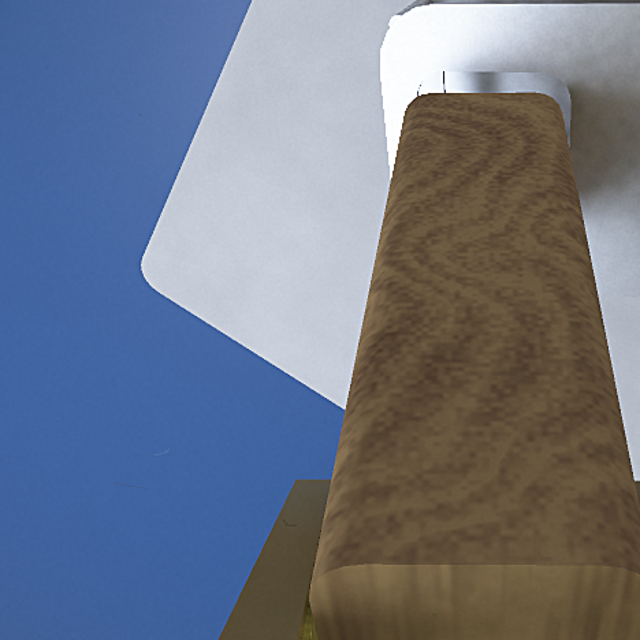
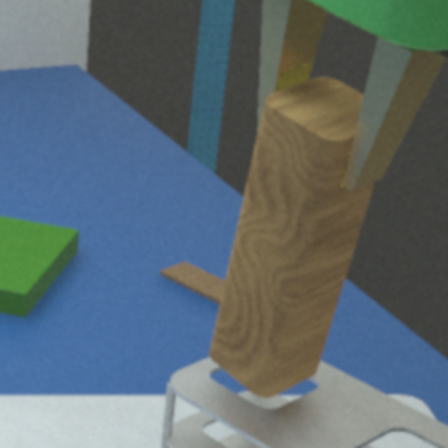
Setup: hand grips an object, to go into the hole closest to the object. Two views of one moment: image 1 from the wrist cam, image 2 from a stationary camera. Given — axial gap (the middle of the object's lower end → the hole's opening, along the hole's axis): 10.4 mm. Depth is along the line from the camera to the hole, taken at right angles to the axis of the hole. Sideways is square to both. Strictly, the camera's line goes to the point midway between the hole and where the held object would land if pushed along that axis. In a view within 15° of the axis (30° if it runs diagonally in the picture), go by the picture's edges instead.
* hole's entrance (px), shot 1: [493, 151]
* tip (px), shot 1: [483, 169]
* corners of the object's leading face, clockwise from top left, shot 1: [401, 92], [565, 92], [555, 236], [411, 236]
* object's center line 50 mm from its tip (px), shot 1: [483, 269]
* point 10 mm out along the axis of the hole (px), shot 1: [487, 163]
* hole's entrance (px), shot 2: [263, 379]
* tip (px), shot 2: [262, 361]
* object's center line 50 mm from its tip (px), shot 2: [283, 282]
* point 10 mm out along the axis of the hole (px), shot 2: [266, 362]
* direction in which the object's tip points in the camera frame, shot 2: [-0.03, 0.77, 0.64]
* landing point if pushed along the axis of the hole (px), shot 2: [260, 379]
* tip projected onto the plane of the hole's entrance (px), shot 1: [489, 156]

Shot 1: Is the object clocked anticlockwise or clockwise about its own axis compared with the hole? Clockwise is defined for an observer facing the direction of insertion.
clockwise

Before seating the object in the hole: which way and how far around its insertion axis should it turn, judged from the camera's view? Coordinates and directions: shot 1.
counterclockwise 2°

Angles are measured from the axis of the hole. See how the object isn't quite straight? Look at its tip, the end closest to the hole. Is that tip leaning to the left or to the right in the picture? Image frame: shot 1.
Left

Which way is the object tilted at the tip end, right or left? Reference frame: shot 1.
Left

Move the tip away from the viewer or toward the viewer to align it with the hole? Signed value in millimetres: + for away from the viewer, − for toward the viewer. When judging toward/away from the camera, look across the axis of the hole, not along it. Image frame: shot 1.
-1.8

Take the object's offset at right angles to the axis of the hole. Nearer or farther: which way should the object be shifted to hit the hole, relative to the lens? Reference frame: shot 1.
Nearer

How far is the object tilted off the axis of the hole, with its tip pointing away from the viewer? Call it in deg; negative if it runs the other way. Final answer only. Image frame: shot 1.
0

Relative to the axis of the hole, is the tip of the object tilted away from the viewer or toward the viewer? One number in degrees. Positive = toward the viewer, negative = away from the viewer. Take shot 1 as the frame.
0

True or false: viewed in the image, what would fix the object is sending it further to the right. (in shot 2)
True

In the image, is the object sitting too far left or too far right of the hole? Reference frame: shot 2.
Left
